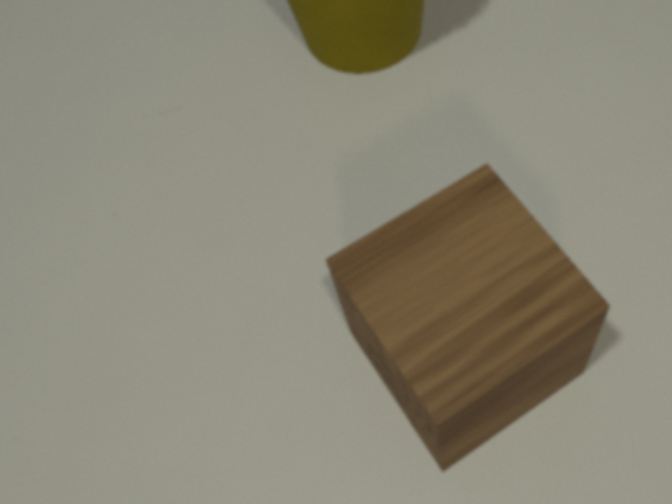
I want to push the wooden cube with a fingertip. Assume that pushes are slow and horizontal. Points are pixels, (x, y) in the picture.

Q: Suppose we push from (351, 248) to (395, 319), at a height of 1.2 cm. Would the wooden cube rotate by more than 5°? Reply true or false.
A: true

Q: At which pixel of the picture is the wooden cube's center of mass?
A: (464, 320)

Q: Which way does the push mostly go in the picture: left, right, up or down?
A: down
